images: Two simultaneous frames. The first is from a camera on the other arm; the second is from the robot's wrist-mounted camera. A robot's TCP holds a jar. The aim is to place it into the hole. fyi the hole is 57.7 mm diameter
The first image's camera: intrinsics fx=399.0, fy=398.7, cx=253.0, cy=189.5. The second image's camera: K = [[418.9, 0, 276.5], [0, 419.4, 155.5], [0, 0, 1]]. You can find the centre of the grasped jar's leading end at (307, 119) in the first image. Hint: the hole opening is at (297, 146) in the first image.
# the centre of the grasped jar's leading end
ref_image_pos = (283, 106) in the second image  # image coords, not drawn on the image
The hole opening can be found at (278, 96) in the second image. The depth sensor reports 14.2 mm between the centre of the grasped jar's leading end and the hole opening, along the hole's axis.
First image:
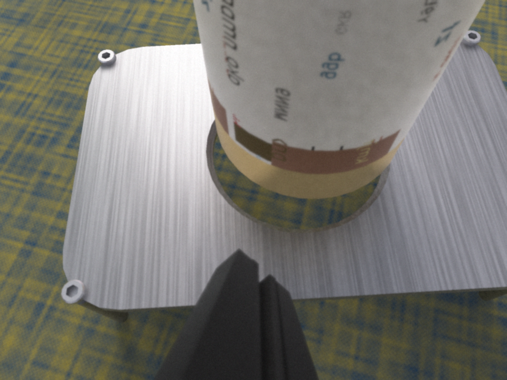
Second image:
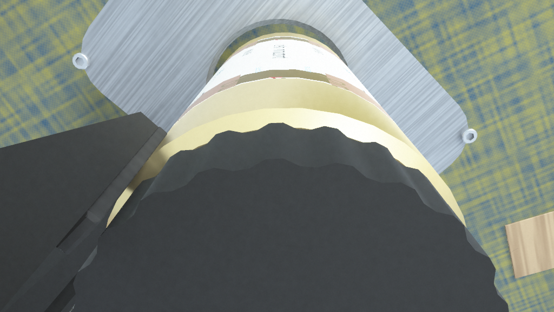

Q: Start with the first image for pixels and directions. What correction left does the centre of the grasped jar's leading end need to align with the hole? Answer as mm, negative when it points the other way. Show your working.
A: Leading end at (307, 119), hole at (297, 146)
Gap along the axis ≈ 14.2 mm
Pushed straight in, it lands at (302, 144)
Its miss has a component of 4.7 px right
Scale that way ≈ 2.98 px/mm
Offset = 4.7 / 2.98 = 1.6 mm
Answer: 1.6
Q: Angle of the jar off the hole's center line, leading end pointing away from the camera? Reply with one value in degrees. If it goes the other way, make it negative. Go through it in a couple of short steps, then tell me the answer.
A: Leading end at (307, 119)
30 mm back along its center line: (320, 44)
If it were straight, that would be at (320, 43)
The difference has a component of 0.7 px towards the camera
At about 3.09 px/mm, that's 0.7 / 3.09 = 0.2 mm
Its tail end leans asin(0.2 / 30) = 0° that way
Answer: 0
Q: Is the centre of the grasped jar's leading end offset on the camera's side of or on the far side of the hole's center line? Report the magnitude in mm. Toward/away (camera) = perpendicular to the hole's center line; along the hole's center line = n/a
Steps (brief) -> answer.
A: The first image: leading end at (307, 119), hole at (297, 146)
The second image: leading end at (283, 106), hole at (278, 96)
Let g be the gap along the axis, d the offset away from the first image's camera, and s the offset to the right in the first image
s ≈ 1.6 mm
In the first image it looks 8.7 mm out along the axis: 0.54 g + 0.84 d - 0.01 s = 8.7
In the second image it looks 3.9 mm out along the axis: 0.23 g - 0.53 d + 0.82 s = 3.9
Solving: g = 14.2 mm, d = 1.3 mm
Answer: far side, 1.3 mm
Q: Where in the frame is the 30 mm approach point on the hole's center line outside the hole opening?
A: (306, 86)
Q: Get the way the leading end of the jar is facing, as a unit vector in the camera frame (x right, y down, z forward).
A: [0.02, 0.43, 0.90]
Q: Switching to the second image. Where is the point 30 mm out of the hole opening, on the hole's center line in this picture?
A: (278, 115)
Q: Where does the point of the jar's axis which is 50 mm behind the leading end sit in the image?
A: (284, 152)
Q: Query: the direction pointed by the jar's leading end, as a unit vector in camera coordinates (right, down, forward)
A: [0.01, -0.37, 0.93]
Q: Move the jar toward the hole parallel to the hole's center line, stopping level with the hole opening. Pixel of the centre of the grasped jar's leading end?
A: (283, 97)
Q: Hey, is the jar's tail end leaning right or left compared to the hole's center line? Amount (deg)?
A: 0 degrees
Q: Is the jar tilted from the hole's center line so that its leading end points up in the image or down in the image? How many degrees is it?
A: 0 degrees
